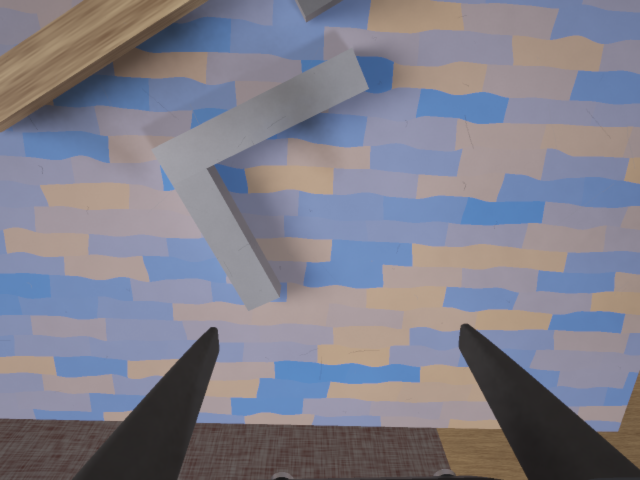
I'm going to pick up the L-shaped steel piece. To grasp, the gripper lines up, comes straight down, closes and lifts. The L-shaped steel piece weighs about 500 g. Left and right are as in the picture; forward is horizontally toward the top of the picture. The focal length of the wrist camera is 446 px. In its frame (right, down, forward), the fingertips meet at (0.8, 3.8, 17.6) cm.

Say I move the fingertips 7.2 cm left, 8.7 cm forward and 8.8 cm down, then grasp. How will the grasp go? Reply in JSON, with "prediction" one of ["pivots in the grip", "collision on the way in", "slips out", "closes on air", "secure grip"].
{"prediction": "collision on the way in"}
